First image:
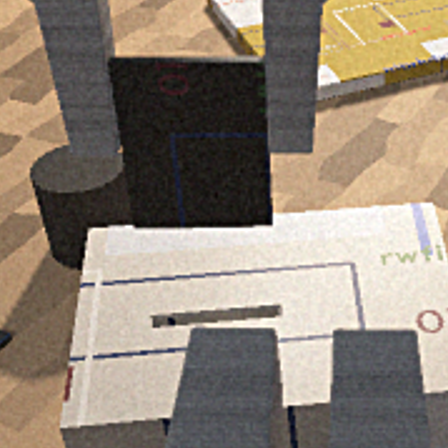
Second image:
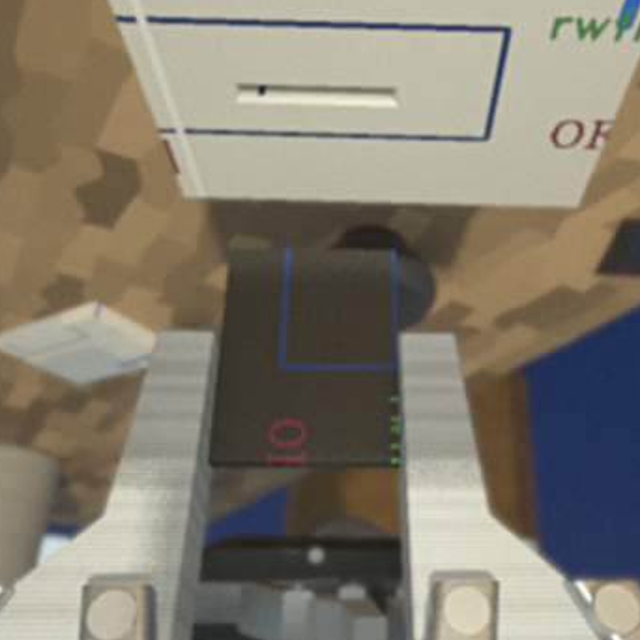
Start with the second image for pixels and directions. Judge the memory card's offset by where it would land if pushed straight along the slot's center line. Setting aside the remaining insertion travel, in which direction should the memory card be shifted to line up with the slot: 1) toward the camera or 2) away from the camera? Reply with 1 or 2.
1

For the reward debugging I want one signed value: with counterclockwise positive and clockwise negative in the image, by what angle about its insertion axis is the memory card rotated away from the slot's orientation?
-2.3°

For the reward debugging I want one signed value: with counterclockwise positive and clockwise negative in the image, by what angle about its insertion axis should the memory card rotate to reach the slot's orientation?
2.3°

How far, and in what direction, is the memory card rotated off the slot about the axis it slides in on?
2.3 degrees clockwise

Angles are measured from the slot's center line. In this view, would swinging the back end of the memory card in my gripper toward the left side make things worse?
No

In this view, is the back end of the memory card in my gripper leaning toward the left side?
No

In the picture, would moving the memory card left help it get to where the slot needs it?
Yes
